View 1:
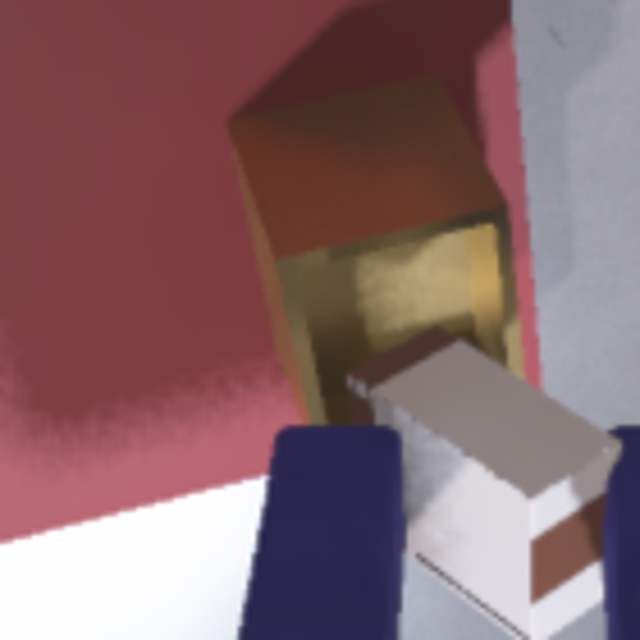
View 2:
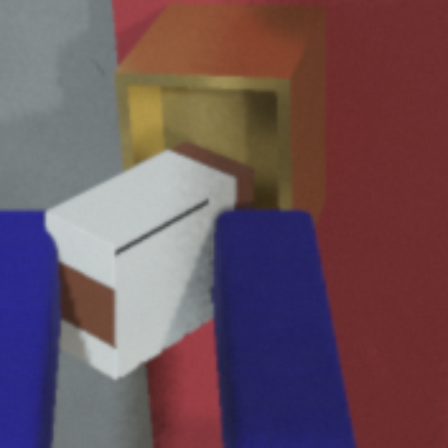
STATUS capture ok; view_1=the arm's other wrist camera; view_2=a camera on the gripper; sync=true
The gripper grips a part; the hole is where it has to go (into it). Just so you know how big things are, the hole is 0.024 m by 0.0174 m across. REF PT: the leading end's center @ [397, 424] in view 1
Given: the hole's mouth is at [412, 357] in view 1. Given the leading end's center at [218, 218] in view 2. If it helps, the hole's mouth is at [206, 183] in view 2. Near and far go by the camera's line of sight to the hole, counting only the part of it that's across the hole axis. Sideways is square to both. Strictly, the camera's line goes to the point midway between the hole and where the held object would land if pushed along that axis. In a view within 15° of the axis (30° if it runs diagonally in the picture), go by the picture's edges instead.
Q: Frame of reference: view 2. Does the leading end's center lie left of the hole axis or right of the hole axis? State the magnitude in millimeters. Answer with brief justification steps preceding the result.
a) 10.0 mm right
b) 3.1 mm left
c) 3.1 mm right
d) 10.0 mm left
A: Leading end at [218, 218], hole at [206, 183]
Gap along the axis ≈ 8.3 mm
Pushed straight in, it lands at [235, 185]
Its miss has a component of 26.6 px right
Scale that way ≈ 8.54 px/mm
Offset = 26.6 / 8.54 = 3.1 mm
=> c
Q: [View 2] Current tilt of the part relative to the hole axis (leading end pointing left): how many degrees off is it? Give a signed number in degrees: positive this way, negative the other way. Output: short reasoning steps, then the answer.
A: Leading end at [218, 218]
20 mm back along its center line: [91, 291]
If it were straight, that would be at [170, 313]
The difference has a component of 80.7 px left
At about 9.95 px/mm, that's 80.7 / 9.95 = 8.1 mm
Its tail end leans asin(8.1 / 20) = 24° that way, so its leading end points right
=> -24
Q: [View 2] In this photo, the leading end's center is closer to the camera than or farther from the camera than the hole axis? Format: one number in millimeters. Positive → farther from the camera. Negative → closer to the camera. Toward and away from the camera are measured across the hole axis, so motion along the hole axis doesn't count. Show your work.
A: View 2: leading end at [218, 218], hole at [206, 183]
View 1: leading end at [397, 424], hole at [412, 357]
Let g be the gap along the axis, d the offset away from view 2's camera, and s the offset to the right in view 2
s ≈ 3.1 mm
In view 2 it looks 2.8 mm out along the axis: 0.51 g + 0.86 d - 0.02 s = 2.8
In view 1 it looks 4.7 mm out along the axis: 0.63 g - 0.61 d - 0.48 s = 4.7
Solving: g = 8.3 mm, d = -1.6 mm
=> -1.6
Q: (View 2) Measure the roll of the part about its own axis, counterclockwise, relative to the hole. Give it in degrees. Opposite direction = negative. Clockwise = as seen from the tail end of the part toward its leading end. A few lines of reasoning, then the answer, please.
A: Across its leading end, its midline runs from [216, 279] to [220, 153]
Matched to the hole, that would run from [220, 281] to [215, 152]
So it's rolled about 5° clockwise
=> -5
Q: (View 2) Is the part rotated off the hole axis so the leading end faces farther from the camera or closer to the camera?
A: closer
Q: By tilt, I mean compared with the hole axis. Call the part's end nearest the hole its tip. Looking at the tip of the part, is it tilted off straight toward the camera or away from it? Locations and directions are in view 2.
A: Toward
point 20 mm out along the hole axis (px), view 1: [474, 502]
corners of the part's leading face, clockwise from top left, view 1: [347, 371], [435, 323], [442, 470], [360, 519]
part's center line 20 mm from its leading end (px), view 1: [562, 539]
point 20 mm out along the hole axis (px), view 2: [159, 268]
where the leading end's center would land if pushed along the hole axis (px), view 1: [374, 366]
